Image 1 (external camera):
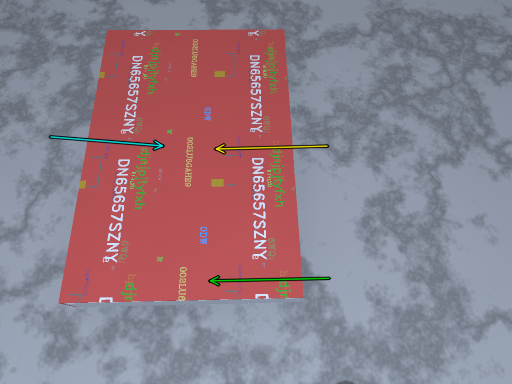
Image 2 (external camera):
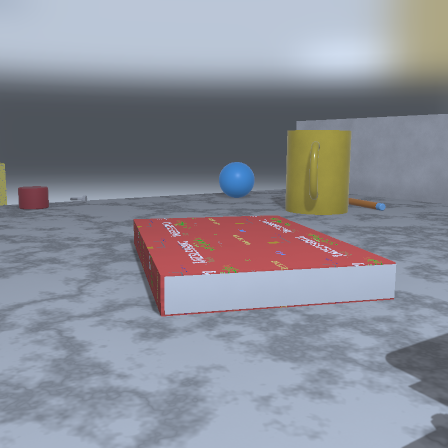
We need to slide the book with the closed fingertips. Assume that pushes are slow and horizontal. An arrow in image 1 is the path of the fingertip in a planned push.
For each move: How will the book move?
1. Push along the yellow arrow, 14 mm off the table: It slides along with almost no turn.
